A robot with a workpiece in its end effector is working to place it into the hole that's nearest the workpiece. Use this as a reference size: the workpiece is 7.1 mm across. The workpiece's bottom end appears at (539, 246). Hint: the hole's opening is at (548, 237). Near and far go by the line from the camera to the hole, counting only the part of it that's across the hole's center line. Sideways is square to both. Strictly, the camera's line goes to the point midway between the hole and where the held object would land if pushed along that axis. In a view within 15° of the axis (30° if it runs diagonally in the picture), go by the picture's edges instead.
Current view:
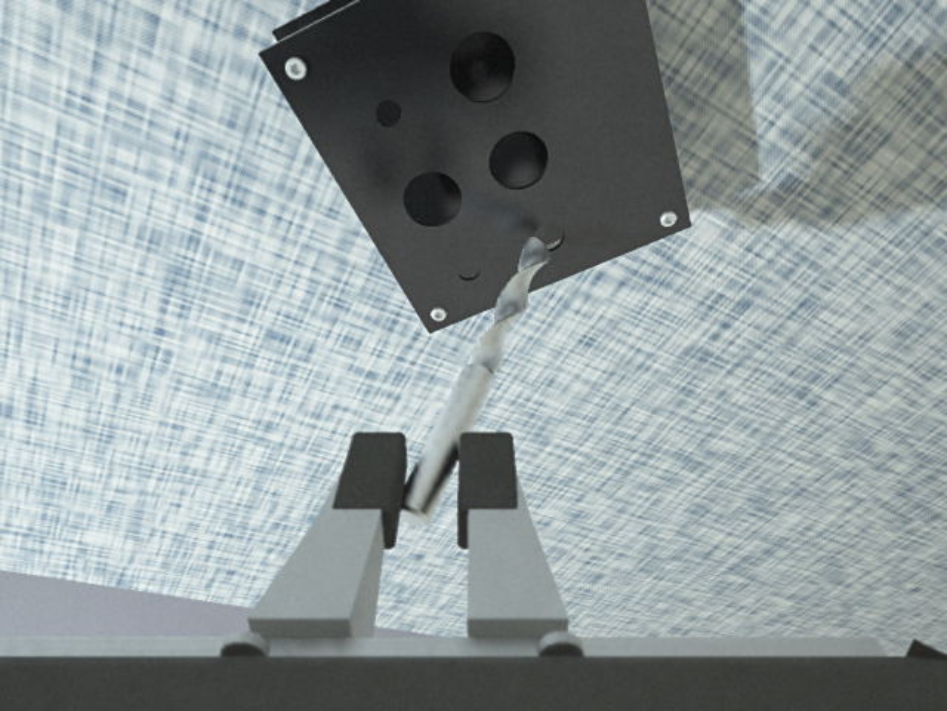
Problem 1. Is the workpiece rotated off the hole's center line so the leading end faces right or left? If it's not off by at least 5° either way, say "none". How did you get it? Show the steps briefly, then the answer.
Leading end at (539, 246)
50 mm back along its center line: (466, 400)
If it were straight, that would be at (590, 379)
The difference has a component of 126.1 px left
At about 5.09 px/mm, that's 126.1 / 5.09 = 24.8 mm
Its rear end leans asin(24.8 / 50) = 30° that way, so its leading end points right
Answer: right

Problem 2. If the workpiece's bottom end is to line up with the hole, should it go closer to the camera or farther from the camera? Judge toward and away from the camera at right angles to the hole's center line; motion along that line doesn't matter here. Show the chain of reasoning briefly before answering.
Leading end at (539, 246), hole at (548, 237)
Gap along the axis ≈ 5.8 mm
Pushed straight in, it lands at (535, 235)
Its miss has a component of 7.5 px closer to the camera
Scale that way ≈ 3.34 px/mm
Offset = 7.5 / 3.34 = 2.2 mm
Answer: farther
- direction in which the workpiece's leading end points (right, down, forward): [0.36, -0.73, 0.58]
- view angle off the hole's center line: 32°
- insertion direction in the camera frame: [-0.11, -0.63, 0.77]
